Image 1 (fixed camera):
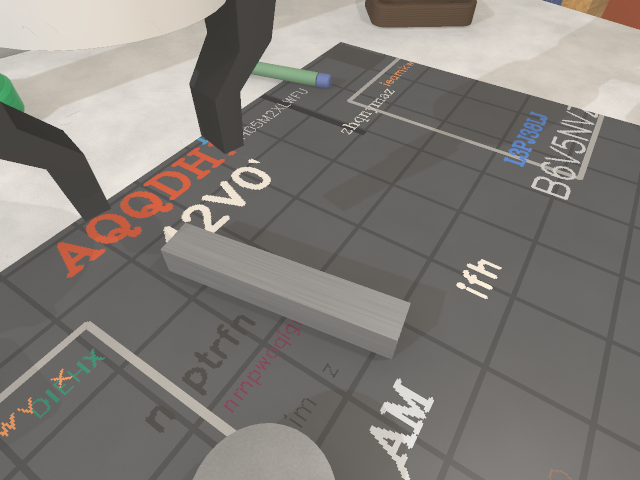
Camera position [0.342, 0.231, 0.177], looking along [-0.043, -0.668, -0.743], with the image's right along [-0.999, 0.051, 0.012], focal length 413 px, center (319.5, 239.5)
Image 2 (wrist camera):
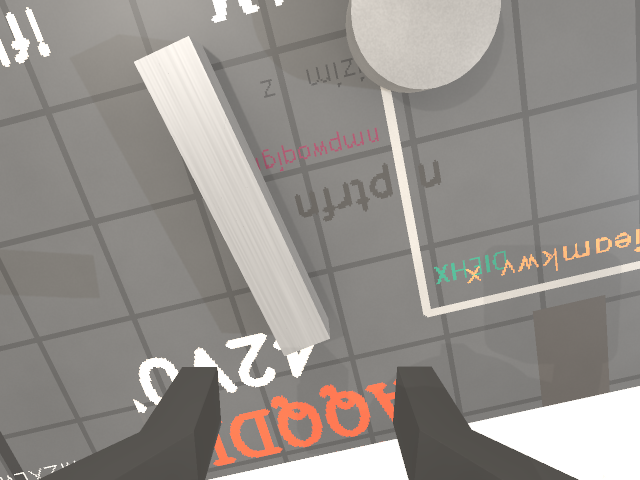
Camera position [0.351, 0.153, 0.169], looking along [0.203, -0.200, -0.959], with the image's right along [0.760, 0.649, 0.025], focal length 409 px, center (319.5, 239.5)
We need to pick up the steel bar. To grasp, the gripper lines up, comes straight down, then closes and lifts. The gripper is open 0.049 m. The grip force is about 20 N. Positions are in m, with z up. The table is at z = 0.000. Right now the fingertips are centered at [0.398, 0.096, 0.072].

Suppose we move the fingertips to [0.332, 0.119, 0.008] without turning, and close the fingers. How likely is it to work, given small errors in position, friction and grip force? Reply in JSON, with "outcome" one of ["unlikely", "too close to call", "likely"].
{"outcome": "likely"}

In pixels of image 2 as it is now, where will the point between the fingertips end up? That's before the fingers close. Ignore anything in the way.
[215, 155]

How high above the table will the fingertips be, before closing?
0.008 m

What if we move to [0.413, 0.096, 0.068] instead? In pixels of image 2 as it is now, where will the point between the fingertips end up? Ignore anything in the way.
[344, 412]

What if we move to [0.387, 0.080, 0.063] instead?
[245, 390]

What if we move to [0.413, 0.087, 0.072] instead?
[325, 442]

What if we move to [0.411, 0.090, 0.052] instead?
[326, 390]

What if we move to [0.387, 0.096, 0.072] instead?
[277, 372]

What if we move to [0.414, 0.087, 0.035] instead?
[323, 370]

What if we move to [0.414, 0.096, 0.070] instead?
[350, 420]
